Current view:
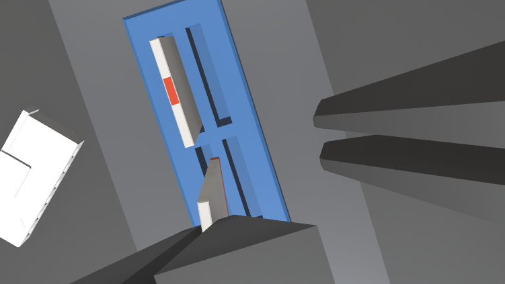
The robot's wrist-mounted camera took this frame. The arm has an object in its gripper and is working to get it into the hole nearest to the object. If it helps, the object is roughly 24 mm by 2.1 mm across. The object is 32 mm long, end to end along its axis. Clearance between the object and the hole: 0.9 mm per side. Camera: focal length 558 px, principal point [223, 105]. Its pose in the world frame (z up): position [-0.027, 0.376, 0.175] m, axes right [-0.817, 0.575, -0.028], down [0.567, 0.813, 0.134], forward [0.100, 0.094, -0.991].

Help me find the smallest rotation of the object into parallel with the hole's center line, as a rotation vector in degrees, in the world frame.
[0, -2, 0]

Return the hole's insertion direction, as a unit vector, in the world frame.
[0.00, 0.00, -1.00]

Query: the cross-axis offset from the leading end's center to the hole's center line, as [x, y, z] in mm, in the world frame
[0.8, -1.5, 0.0]

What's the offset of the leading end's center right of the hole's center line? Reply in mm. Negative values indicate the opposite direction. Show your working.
Leading end at [223, 205], hole at [217, 194]
Gap along the axis ≈ 6.3 mm
Pushed straight in, it lands at [223, 197]
Its miss has a component of 6.3 px right
Scale that way ≈ 3.98 px/mm
Offset = 6.3 / 3.98 = 1.6 mm
=> 1.6

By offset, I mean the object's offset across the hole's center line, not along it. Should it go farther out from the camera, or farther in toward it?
Farther in toward the camera, 0.7 mm.

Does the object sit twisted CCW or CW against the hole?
It sits twisted 9° CW.

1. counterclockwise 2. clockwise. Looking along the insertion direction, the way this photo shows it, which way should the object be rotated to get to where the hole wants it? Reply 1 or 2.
1

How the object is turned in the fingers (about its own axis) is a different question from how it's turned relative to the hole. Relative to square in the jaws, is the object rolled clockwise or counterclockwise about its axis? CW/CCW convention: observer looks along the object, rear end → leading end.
Clockwise

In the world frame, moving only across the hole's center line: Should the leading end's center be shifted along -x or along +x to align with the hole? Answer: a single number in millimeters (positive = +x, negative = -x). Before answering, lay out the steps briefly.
Move right ≈ -1.6 mm, along [-0.75, 0.66, 0.00]
Move farther from the camera ≈ -0.7 mm, along [0.66, 0.75, 0.00]
x: -1.6 × -0.75 + -0.7 × 0.66 = 0.7 mm
=> 0.7

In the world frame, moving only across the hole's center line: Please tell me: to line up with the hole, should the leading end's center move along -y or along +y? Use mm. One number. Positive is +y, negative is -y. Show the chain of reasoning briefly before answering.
Move right ≈ -1.6 mm, along [-0.75, 0.66, 0.00]
Move farther from the camera ≈ -0.7 mm, along [0.66, 0.75, 0.00]
y: -1.6 × 0.66 + -0.7 × 0.75 = -1.6 mm
=> -1.6

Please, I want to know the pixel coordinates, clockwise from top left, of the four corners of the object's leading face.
[210, 157], [219, 156], [235, 251], [226, 252]

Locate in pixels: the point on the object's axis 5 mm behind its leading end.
[221, 212]

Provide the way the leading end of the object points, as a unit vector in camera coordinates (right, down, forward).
[0.05, -0.16, 0.99]

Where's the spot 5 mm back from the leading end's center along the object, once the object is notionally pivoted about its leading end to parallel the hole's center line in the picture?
[222, 211]
